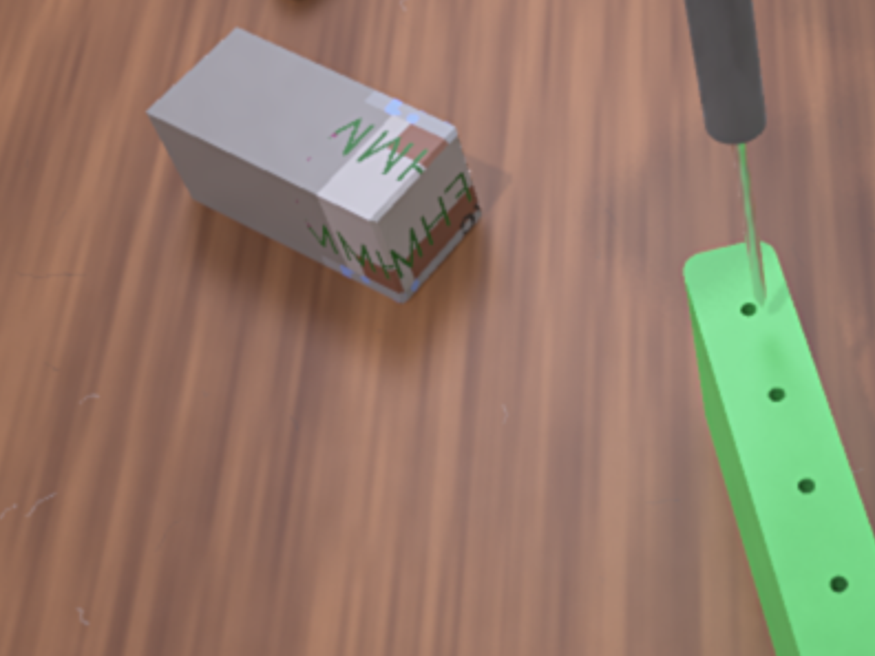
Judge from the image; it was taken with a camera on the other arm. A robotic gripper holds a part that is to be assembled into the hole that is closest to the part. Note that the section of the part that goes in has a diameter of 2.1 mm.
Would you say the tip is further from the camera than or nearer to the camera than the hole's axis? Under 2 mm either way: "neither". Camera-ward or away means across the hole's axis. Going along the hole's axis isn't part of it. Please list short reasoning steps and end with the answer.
Tip at (762,307), hole at (748,309)
Gap along the axis ≈ 3.7 mm
Pushed straight in, it lands at (763,321)
Its miss has a component of 13.1 px nearer to the camera
Scale that way ≈ 5.3 px/mm
Offset = 13.1 / 5.3 = 2.5 mm
So: nearer
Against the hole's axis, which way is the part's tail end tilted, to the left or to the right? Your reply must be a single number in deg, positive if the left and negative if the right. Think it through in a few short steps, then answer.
Tip at (762,307)
50 mm back along its center line: (727,65)
If it were straight, that would be at (742,73)
The difference has a component of 13.7 px to the left
At about 7.97 px/mm, that's 13.7 / 7.97 = 1.7 mm
Its tail end leans asin(1.7 / 50) = 2° that way, so its tip points to the right
So: 2
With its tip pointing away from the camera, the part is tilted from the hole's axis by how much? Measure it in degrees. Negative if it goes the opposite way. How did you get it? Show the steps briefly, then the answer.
If it were straight, the part would be seen about 36° from end-on
It's seen about 38° from end-on
Its tail end leans 38 - 36 = 2° further from the camera, so its tip points nearer to the camera
So: -2
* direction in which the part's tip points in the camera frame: [0.04, 0.57, 0.82]
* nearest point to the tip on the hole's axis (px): (747,295)
